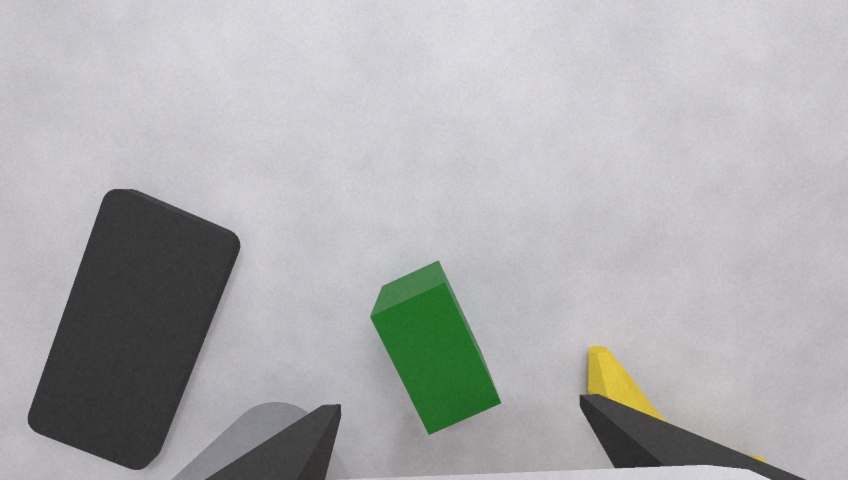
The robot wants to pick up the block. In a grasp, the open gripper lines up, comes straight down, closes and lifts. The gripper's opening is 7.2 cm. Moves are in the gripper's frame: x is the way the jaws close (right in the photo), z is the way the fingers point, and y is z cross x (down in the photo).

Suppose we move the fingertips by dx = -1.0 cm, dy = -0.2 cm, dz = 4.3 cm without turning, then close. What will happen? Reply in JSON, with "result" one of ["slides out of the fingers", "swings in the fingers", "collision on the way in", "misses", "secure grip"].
{"result": "secure grip"}
